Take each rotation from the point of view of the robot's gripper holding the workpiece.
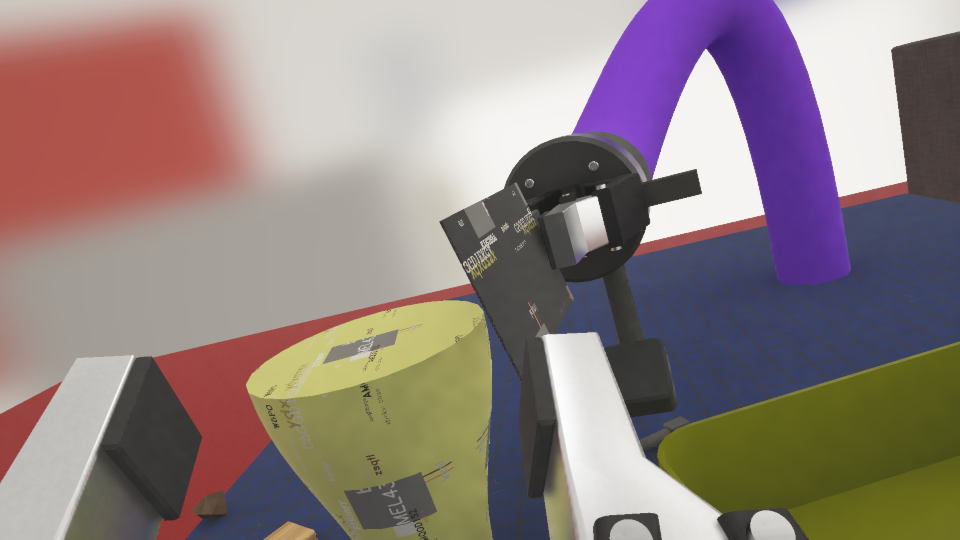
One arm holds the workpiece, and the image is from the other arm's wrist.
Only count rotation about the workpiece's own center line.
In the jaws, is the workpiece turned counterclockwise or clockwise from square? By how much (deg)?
clockwise, 11.2 degrees
